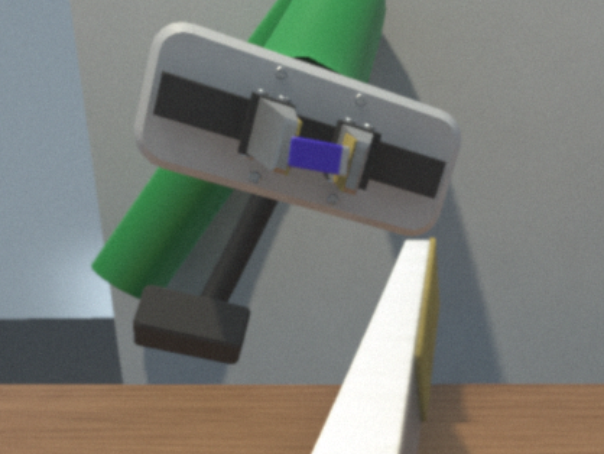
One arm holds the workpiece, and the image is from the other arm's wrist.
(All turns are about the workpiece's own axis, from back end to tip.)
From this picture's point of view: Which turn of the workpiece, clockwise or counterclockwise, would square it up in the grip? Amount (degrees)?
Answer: clockwise, 7 degrees

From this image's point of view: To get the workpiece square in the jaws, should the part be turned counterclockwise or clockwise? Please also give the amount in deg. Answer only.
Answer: clockwise, 7 degrees

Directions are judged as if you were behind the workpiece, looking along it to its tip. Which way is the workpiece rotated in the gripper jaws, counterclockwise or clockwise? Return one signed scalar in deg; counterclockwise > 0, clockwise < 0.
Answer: -7

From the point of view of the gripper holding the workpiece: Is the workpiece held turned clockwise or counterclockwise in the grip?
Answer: clockwise
